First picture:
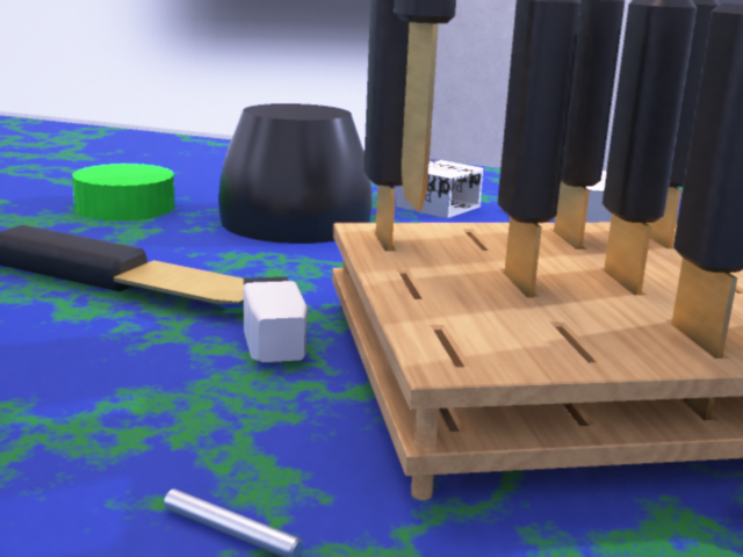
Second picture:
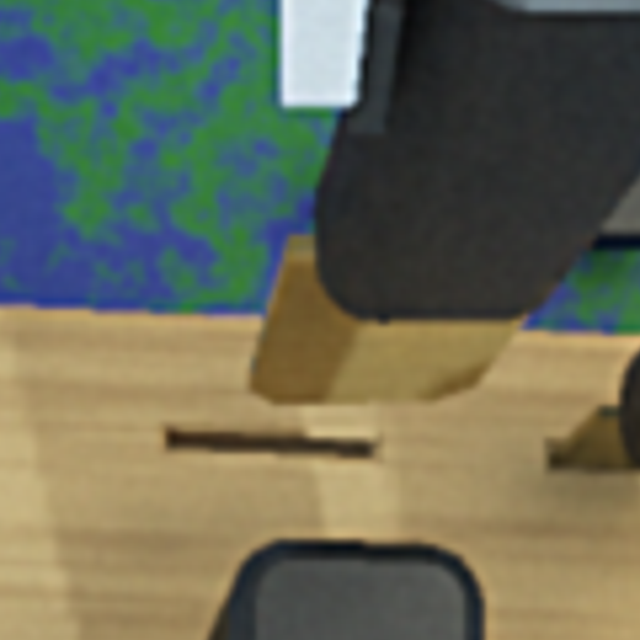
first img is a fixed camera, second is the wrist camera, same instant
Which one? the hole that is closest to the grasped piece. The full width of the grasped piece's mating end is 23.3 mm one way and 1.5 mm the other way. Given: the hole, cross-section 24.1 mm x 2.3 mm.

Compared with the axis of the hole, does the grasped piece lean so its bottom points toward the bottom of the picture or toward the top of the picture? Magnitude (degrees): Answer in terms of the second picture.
0 degrees
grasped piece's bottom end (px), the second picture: (352, 400)
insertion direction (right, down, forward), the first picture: [-0.04, 0.94, 0.33]
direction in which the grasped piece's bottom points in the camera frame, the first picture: [-0.04, 0.94, 0.33]
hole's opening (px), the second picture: (271, 442)
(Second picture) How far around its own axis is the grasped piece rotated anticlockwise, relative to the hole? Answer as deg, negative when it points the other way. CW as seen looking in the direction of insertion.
3
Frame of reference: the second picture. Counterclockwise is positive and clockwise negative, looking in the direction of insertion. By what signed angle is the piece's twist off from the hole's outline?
+3°
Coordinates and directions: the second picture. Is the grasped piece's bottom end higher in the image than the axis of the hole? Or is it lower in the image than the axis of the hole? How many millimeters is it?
1 mm lower
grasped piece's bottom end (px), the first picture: (412, 204)
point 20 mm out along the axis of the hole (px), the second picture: (288, 399)
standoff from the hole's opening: 22 mm
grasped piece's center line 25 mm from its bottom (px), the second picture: (386, 333)
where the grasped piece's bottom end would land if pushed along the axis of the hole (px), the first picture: (407, 276)
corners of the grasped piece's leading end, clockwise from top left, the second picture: (272, 397), (430, 396), (430, 403), (273, 405)
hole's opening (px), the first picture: (411, 283)
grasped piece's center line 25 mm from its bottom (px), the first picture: (417, 118)
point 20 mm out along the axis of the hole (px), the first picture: (415, 218)
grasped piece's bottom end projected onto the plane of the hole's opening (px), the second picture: (327, 448)
